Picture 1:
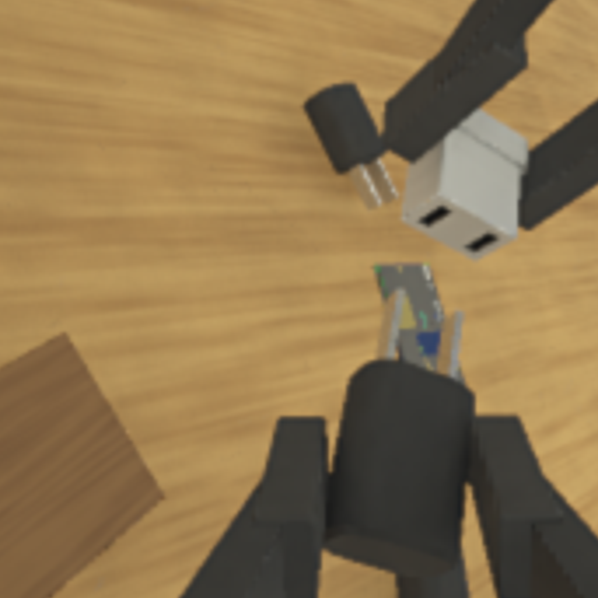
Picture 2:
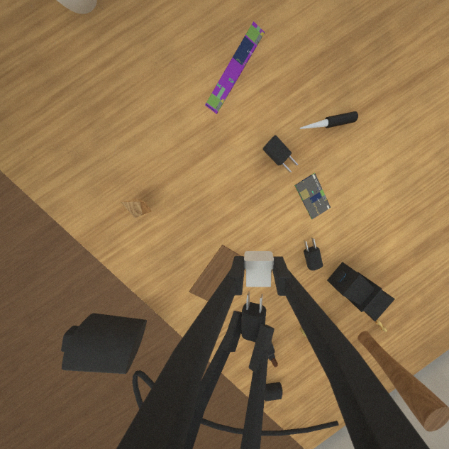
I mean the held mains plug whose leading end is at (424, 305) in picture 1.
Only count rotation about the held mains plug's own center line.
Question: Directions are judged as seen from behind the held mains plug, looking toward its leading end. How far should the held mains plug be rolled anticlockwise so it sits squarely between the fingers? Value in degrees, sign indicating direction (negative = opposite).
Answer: 23

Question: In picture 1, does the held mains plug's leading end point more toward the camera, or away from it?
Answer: Away
